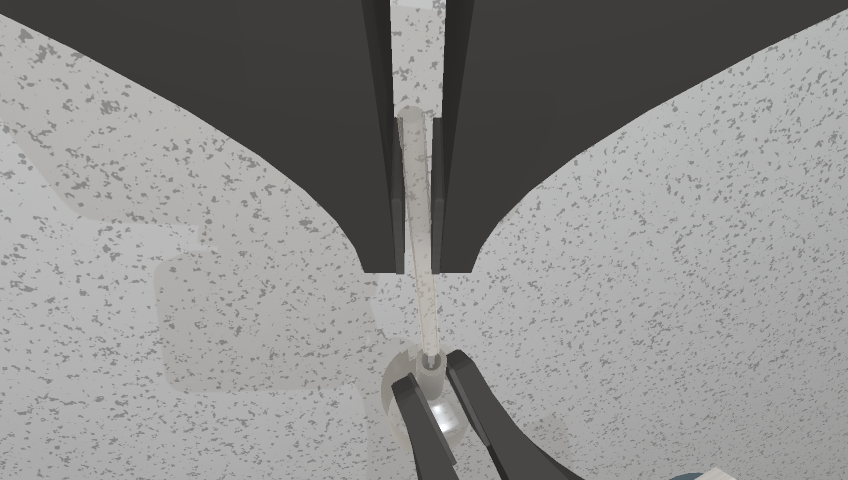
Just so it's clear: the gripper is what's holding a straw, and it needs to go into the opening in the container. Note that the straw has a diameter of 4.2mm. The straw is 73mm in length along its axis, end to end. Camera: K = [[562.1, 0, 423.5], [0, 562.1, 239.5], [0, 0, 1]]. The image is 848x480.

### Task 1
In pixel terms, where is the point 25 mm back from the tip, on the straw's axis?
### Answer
(426, 293)
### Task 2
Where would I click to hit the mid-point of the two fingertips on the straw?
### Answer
(417, 236)
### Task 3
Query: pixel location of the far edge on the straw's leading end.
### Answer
(431, 341)
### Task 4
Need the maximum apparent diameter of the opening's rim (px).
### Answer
20
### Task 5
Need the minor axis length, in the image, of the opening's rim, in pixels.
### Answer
20
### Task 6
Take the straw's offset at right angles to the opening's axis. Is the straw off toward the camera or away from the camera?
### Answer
away from the camera
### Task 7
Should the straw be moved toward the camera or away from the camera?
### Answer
toward the camera
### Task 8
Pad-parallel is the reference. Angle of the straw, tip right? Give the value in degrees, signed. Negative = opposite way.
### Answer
3
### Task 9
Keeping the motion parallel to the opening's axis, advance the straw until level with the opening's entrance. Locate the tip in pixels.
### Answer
(430, 356)
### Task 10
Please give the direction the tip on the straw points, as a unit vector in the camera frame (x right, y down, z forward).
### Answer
[0.05, 0.63, 0.78]
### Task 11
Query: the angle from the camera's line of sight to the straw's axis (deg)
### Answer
28
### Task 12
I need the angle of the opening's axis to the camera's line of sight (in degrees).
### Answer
15
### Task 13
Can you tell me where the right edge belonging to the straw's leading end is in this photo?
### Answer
(439, 348)
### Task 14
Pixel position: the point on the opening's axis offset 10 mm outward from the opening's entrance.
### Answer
(432, 349)
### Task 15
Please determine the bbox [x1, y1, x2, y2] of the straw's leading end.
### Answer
[422, 341, 439, 356]
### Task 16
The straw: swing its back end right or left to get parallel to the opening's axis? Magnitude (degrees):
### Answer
4° right
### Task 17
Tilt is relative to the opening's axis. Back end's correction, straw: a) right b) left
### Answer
a
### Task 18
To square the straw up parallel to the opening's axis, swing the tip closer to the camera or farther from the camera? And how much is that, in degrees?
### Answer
12° farther
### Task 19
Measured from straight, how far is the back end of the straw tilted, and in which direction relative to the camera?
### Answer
12°, away from the camera
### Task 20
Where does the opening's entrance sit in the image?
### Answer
(431, 360)
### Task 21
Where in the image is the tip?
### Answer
(431, 348)
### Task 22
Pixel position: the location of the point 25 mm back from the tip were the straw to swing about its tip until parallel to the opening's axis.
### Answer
(432, 314)
